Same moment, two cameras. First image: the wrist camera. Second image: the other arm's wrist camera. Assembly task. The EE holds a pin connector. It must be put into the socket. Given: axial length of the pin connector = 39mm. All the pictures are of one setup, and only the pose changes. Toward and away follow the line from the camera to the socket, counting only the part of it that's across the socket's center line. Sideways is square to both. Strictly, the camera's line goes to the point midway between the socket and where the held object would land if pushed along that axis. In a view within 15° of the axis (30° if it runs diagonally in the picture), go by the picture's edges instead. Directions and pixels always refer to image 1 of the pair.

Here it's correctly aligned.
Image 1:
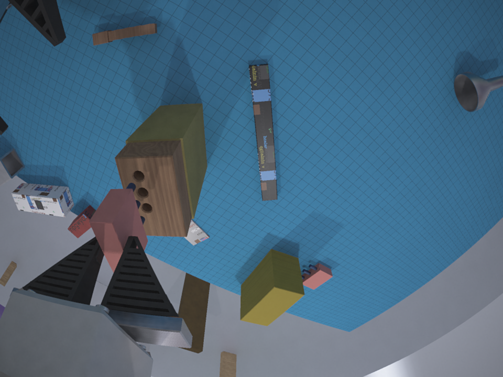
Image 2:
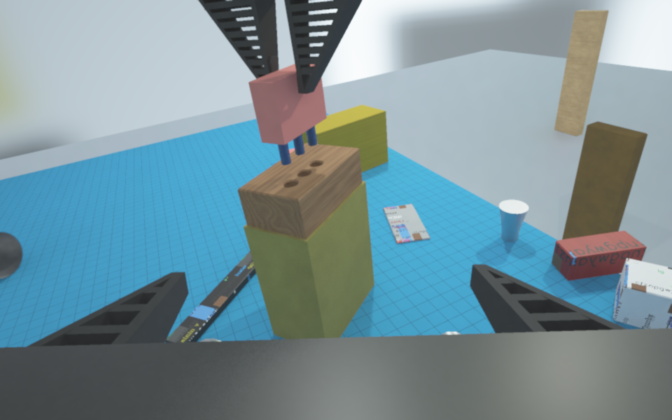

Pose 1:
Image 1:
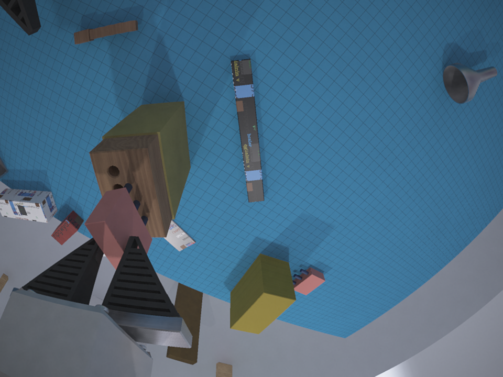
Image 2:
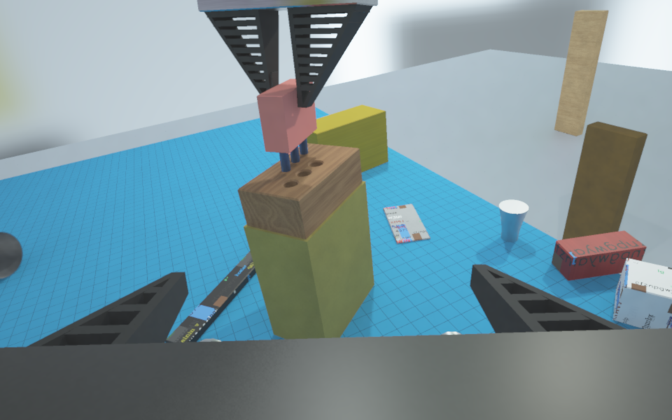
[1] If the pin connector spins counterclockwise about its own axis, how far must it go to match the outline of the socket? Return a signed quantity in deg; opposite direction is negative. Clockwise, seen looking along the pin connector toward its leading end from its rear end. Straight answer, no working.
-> -10.6
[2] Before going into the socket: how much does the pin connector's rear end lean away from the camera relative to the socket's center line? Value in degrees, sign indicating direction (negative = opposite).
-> 3.1

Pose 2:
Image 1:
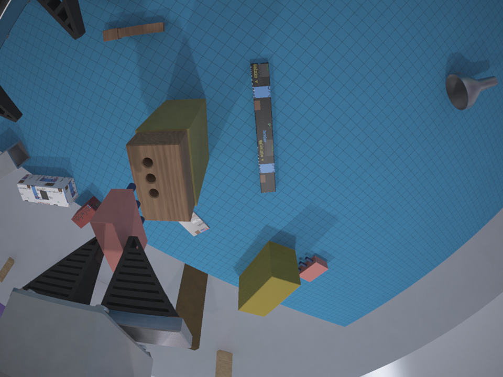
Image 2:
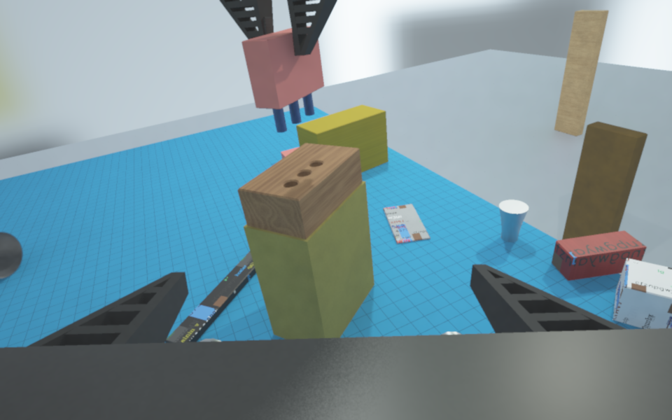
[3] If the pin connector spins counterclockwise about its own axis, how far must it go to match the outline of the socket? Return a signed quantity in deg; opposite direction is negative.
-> 0.0
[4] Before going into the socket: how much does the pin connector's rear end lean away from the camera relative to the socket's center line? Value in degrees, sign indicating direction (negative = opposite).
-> 0.0

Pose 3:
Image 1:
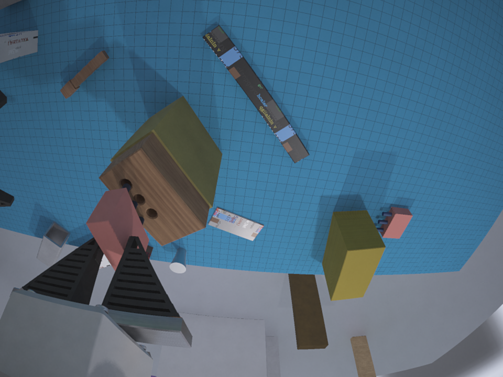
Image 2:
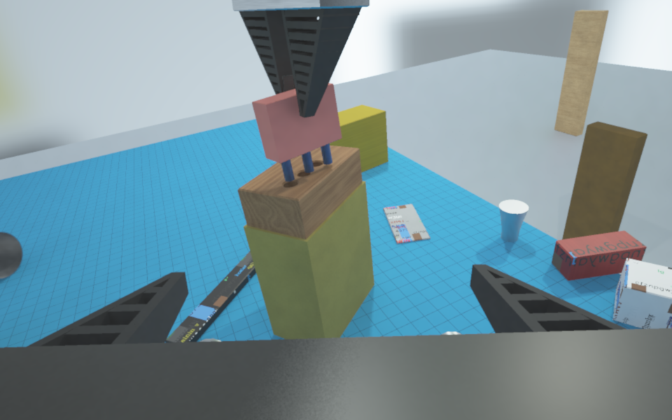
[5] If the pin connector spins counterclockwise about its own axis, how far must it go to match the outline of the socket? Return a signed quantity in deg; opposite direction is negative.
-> 21.9
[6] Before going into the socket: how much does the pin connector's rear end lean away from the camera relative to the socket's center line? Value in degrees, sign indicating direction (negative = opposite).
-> -2.6

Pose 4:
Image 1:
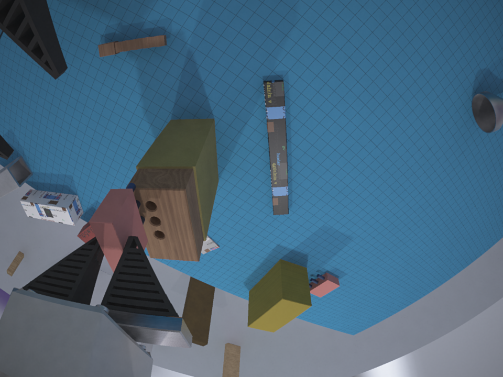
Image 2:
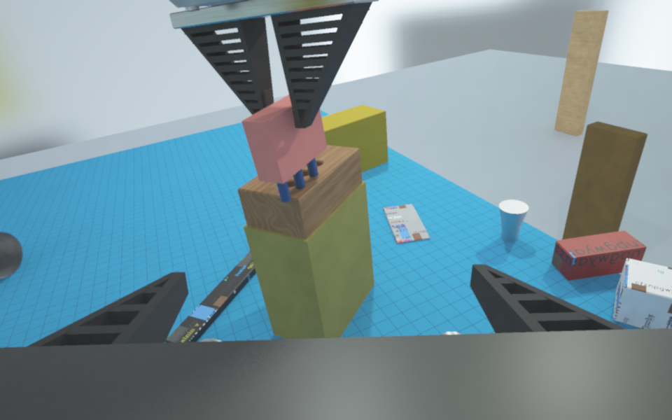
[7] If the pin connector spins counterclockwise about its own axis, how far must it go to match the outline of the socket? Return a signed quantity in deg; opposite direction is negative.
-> 0.0
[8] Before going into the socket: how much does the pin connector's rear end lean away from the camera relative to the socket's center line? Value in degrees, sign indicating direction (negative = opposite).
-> -2.8
